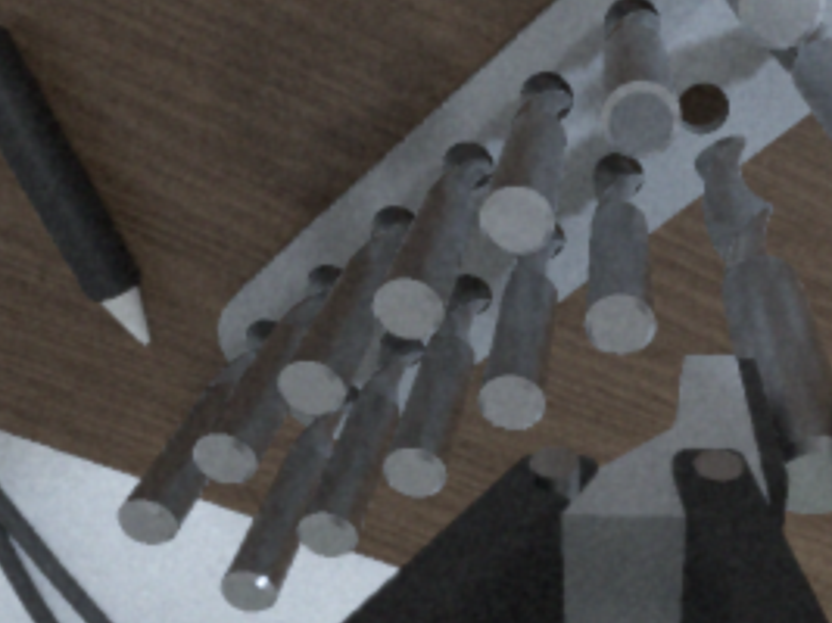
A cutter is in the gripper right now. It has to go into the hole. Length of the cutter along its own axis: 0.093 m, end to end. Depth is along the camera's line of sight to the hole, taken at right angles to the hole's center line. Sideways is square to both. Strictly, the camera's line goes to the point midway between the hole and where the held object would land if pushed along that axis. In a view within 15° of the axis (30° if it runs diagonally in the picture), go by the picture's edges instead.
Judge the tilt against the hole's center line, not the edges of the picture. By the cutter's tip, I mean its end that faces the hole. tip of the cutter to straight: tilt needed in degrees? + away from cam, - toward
+3°

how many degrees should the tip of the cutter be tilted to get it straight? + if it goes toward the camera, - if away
-3°

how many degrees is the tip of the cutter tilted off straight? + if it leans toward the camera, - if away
+3°

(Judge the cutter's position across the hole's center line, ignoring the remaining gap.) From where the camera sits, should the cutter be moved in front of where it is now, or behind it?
in front

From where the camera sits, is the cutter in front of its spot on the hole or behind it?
behind

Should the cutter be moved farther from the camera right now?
No
